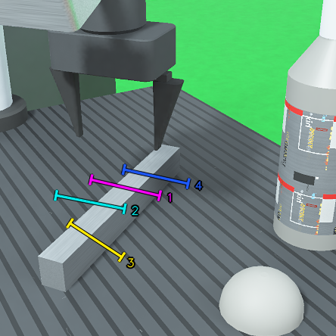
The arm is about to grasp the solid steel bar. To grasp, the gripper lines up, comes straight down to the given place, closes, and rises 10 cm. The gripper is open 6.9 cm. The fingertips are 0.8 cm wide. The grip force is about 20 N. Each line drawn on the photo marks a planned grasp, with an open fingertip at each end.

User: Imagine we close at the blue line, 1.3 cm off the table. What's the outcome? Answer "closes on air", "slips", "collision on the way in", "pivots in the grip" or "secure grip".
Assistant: pivots in the grip
